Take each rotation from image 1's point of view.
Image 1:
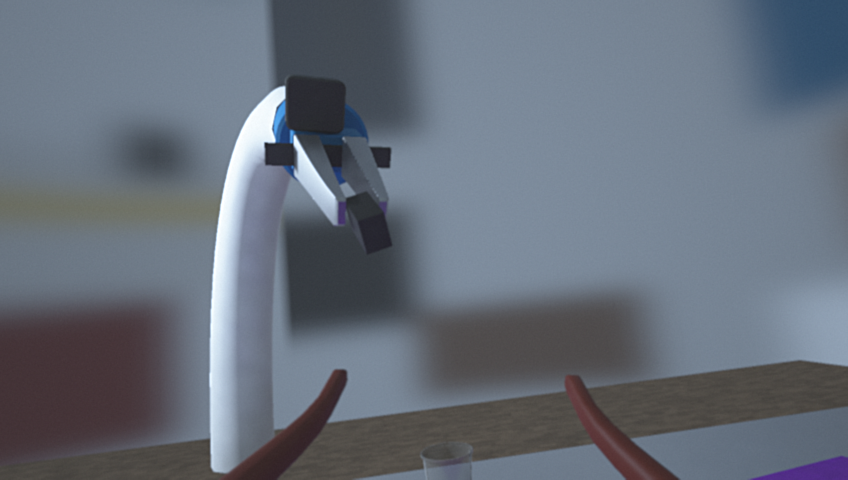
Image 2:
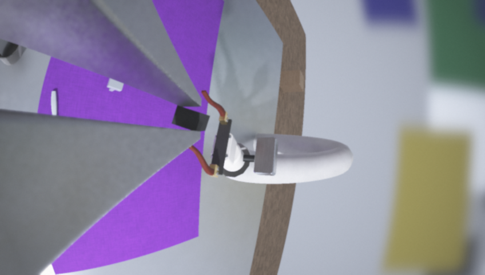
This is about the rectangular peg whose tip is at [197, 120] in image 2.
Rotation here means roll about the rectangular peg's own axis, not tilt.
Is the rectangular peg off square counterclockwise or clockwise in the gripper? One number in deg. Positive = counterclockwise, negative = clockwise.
17
